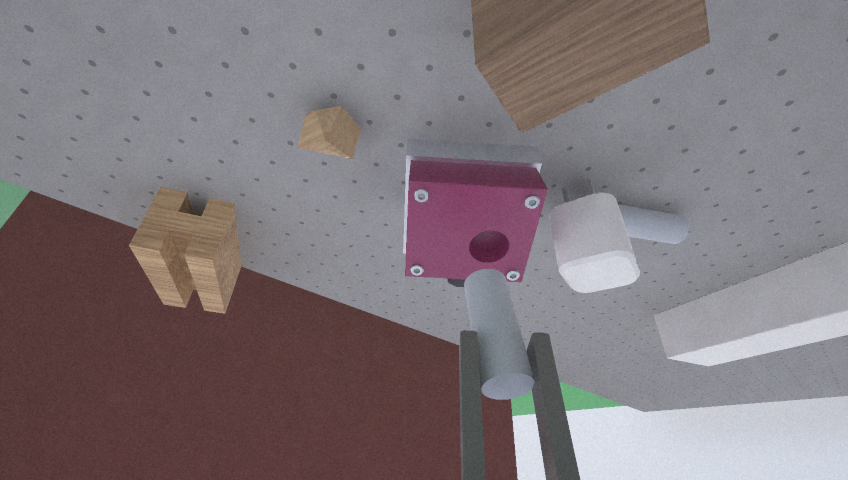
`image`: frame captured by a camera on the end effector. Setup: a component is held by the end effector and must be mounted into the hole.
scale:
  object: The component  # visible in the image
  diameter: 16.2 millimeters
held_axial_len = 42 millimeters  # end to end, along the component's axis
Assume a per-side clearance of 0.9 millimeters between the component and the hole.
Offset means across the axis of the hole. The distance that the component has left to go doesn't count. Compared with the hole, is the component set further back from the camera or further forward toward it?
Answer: Further forward

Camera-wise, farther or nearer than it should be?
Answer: Nearer

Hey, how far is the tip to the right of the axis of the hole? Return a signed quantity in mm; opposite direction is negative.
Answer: -4.5

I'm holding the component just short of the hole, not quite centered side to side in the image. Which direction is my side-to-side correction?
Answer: Rightward.

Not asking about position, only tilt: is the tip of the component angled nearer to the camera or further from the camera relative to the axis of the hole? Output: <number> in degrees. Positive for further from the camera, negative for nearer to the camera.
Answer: -6

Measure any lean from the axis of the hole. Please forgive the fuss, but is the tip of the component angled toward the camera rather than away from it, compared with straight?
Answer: Yes

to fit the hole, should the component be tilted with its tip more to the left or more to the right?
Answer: right

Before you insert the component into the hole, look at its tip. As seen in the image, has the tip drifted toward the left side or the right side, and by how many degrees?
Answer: The left side, 2 degrees
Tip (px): (485,283)
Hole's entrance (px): (489,247)
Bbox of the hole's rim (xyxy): [469, 230, 509, 262]
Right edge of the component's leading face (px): (505,279)
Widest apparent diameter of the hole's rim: 41 px
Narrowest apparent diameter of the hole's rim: 32 px
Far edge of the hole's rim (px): (491,262)
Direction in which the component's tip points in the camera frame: [-0.04, -0.66, 0.75]
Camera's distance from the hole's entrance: 17.0 cm
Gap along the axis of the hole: 26.7 mm
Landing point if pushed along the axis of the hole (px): (477,242)
